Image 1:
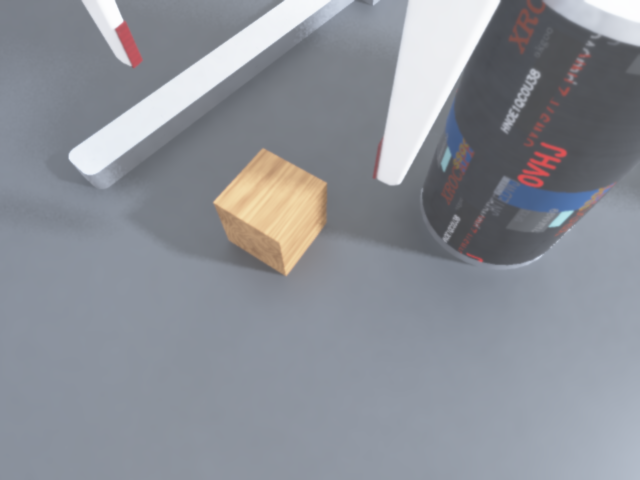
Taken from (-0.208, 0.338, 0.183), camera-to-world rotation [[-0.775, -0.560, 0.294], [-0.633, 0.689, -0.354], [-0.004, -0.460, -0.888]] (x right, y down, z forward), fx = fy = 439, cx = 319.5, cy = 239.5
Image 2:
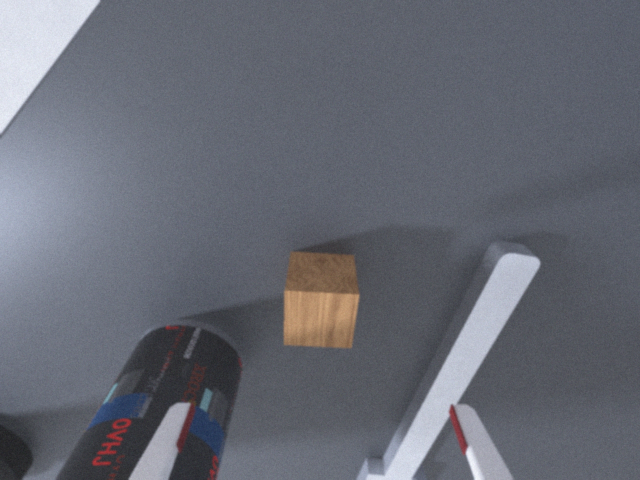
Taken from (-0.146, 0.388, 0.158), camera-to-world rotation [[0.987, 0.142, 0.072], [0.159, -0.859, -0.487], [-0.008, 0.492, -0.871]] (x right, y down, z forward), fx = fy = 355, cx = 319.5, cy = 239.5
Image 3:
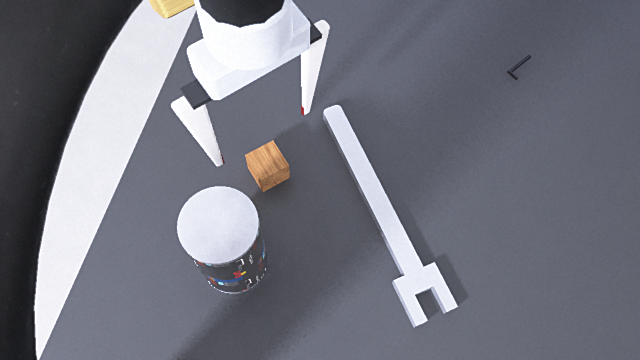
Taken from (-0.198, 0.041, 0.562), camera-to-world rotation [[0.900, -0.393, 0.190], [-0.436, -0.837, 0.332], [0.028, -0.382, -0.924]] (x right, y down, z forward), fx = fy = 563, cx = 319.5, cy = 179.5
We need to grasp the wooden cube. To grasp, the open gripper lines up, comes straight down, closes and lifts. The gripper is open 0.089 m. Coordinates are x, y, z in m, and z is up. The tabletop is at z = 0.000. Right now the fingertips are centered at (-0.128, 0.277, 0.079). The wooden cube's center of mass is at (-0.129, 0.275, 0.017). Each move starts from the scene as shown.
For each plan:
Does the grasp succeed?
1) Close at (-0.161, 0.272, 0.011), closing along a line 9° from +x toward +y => No.
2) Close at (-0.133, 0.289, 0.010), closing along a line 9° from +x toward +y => Yes.
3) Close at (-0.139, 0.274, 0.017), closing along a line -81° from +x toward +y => Yes.
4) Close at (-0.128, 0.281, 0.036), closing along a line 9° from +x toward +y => No.
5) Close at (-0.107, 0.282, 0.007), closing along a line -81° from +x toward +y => No.
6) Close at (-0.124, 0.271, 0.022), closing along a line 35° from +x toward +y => Yes.
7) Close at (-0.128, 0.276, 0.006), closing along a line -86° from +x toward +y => Yes.
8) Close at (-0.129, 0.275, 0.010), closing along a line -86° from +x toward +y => Yes.
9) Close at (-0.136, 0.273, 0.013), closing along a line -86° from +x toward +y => Yes.
